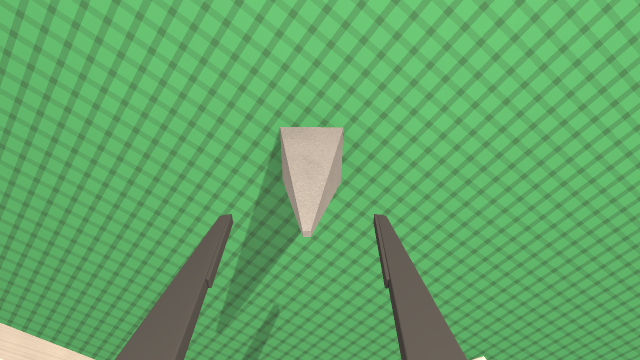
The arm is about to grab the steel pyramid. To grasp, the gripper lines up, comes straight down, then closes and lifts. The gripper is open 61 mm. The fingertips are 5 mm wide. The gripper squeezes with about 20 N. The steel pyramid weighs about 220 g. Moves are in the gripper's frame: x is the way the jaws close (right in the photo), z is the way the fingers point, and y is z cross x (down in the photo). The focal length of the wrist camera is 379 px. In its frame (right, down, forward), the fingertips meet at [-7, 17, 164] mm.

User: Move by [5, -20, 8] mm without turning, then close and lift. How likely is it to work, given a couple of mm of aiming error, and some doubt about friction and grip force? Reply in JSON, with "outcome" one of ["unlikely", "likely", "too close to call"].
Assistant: {"outcome": "unlikely"}

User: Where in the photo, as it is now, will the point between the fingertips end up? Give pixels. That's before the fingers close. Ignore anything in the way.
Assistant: [315, 167]

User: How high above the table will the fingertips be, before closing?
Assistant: 48 mm
